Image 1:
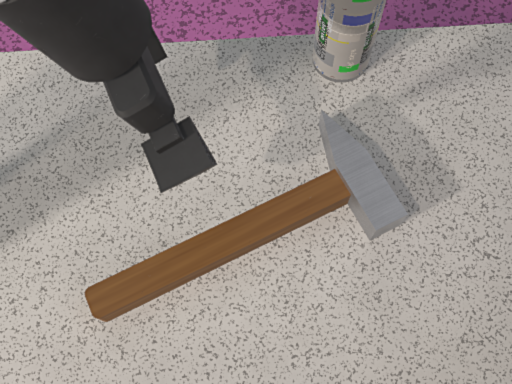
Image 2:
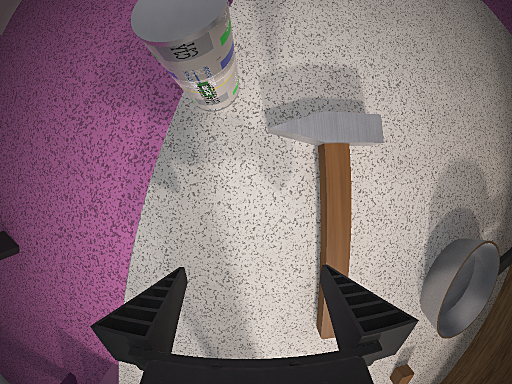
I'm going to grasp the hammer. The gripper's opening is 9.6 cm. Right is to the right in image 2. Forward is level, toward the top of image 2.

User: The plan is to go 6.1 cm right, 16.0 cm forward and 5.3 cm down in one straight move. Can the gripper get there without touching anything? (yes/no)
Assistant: no
